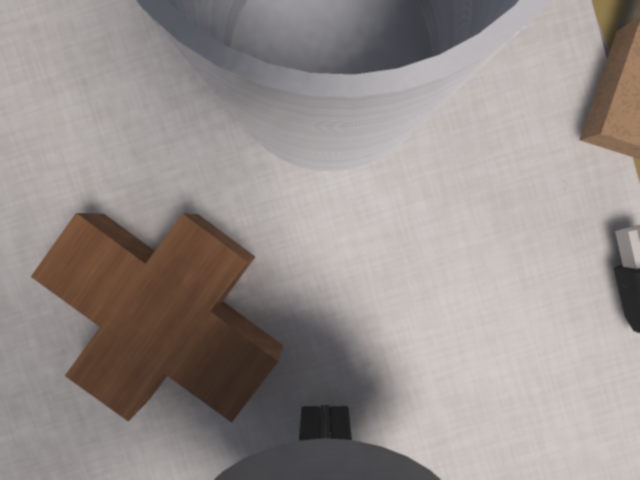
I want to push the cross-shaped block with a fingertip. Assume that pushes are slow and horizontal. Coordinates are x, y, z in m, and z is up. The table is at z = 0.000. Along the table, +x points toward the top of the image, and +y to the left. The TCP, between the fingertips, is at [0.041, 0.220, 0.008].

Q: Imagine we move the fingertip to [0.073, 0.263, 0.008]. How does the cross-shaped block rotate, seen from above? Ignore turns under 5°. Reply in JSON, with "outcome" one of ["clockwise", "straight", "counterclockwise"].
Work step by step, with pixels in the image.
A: The push goes from [325, 428] to [219, 350].
In the image, it goes mostly left.
The center of mass is at [165, 313].
The push's line passes through the center of mass.
Pushing left, through the center of mass, slides it with almost no turn.
Answer: {"outcome": "straight"}

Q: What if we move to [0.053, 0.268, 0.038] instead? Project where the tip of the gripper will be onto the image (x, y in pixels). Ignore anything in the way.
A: [179, 444]

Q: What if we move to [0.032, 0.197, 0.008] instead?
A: [383, 450]
